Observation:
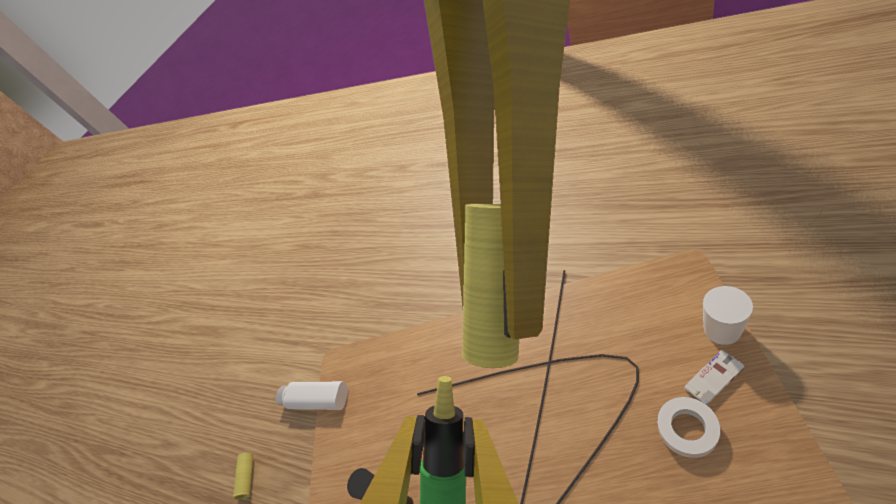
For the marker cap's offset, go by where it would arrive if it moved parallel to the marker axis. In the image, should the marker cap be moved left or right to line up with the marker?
Left
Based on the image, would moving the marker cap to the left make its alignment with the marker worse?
No
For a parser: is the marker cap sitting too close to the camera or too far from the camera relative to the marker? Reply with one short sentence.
It is too far from the camera.
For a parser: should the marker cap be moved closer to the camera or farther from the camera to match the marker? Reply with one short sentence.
It should be moved closer to the camera.
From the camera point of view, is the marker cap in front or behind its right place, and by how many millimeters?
Behind, 5 mm
